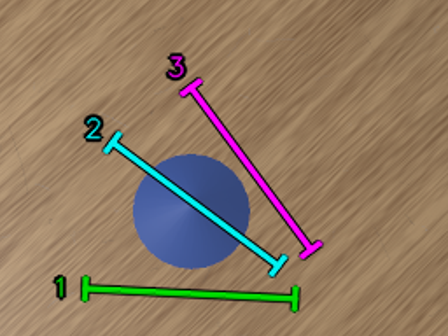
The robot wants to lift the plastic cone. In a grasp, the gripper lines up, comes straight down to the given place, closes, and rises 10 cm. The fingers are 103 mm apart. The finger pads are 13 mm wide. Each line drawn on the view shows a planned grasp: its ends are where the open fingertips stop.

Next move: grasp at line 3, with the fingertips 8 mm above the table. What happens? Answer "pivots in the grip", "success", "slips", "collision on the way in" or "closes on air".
closes on air
